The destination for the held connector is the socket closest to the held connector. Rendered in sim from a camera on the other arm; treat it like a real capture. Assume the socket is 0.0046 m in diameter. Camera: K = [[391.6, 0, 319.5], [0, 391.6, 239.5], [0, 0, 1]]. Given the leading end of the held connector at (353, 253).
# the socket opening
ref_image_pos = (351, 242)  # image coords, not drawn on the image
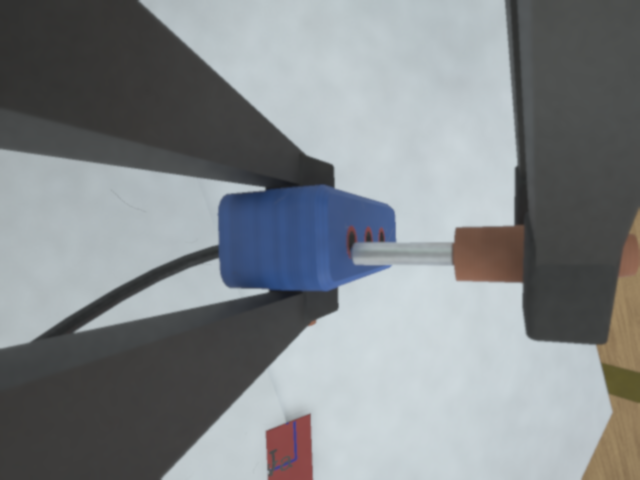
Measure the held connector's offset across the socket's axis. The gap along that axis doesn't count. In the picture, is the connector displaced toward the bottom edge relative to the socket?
Yes
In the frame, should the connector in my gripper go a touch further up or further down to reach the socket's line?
up
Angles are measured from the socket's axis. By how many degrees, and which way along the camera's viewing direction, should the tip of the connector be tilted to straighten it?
2° toward the camera
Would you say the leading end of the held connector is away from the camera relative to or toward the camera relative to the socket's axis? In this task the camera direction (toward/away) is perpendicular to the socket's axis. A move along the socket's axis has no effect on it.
Toward
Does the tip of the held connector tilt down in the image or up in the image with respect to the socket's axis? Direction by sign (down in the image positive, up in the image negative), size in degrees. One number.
-1
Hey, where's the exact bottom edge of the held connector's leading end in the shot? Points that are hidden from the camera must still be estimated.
(353, 261)
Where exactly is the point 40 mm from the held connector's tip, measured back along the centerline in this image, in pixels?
(622, 254)
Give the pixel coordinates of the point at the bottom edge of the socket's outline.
(352, 254)
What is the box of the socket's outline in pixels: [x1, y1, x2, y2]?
[348, 230, 355, 254]
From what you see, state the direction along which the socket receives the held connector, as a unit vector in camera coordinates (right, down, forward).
[-0.92, 0.03, 0.39]
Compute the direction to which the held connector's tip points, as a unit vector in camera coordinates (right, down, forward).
[-0.91, 0.01, 0.42]
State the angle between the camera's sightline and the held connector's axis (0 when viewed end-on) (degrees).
70°
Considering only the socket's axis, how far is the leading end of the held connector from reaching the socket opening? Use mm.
1.3 mm
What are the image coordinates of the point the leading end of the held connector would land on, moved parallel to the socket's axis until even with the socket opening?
(346, 253)
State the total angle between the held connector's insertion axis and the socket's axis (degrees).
2°
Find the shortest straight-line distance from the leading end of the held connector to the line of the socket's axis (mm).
4.0 mm
